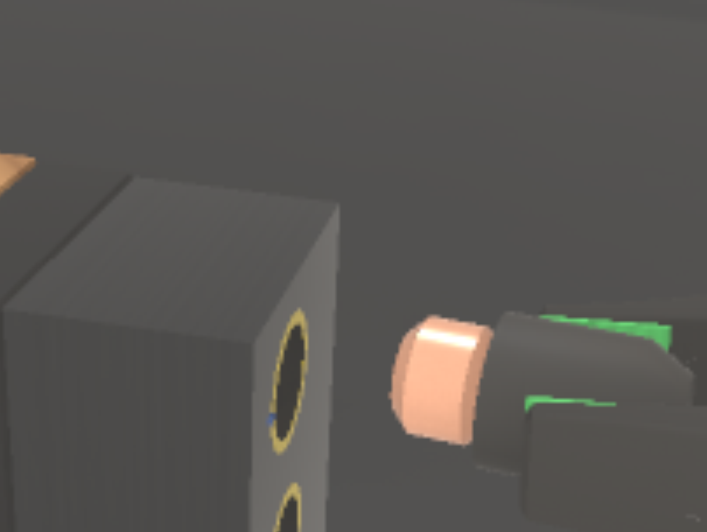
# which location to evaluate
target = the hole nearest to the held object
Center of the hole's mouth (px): (289, 381)
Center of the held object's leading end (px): (404, 371)
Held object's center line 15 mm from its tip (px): (500, 390)
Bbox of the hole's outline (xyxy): [274, 323, 304, 440]
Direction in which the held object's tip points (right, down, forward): [-0.95, -0.18, 0.24]
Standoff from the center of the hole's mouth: 18.1 mm
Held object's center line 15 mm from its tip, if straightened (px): (503, 385)
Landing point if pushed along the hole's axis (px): (287, 355)
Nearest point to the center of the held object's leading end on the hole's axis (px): (404, 398)

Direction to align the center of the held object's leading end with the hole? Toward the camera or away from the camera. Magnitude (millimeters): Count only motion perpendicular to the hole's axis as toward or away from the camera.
Unclear from this view: somewhere between 3.0 mm toward and 8.0 mm away. I'd look again from closer, or from another side.

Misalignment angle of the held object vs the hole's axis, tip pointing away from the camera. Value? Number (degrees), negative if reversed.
7

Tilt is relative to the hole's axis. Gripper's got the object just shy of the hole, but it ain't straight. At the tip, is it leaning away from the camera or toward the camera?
Away

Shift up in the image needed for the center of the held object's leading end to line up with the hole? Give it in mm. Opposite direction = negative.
-4.0

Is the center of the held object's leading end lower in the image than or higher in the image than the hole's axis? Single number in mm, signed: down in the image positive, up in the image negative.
-4.0
